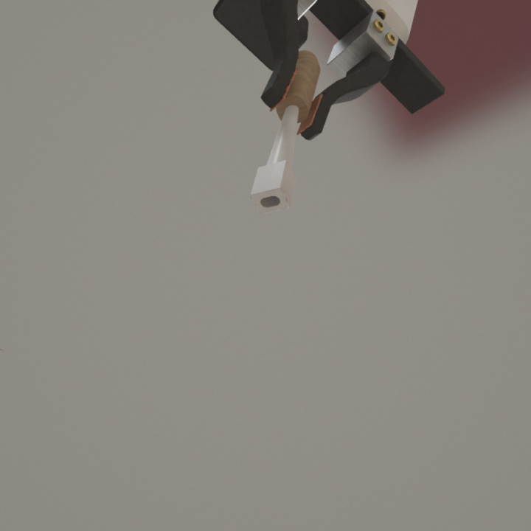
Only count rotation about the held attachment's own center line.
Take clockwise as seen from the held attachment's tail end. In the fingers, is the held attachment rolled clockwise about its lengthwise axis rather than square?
No
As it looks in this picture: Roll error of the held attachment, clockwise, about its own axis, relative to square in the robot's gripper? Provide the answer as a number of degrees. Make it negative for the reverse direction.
26
